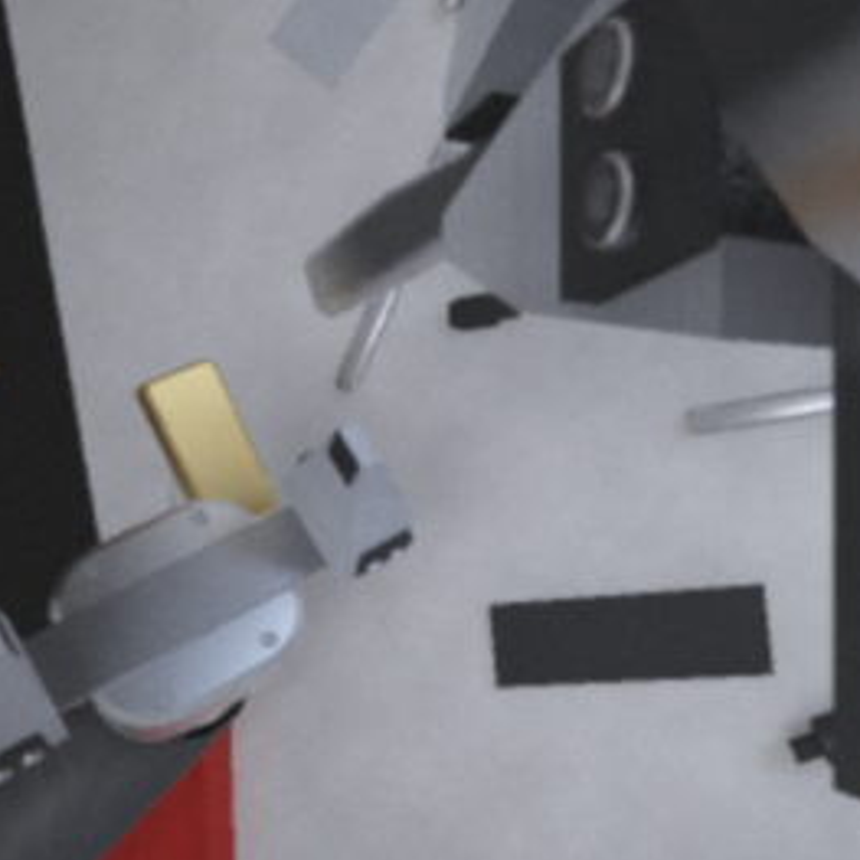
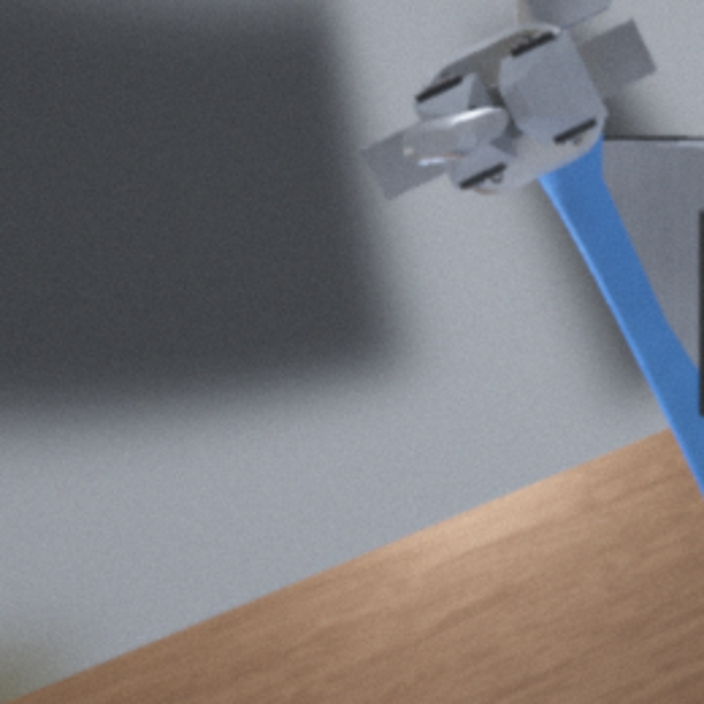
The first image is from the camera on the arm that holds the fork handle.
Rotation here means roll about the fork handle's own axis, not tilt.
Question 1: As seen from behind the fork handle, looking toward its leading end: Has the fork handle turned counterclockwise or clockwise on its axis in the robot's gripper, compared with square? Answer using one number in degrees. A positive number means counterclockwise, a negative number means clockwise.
17

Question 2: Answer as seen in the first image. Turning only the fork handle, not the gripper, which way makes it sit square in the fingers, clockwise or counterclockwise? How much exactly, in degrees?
Clockwise, 17°

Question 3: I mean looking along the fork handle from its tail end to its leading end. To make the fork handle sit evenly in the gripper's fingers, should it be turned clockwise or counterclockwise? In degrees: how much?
Clockwise, 17°

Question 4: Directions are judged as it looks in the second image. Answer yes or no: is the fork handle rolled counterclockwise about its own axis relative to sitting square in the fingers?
No
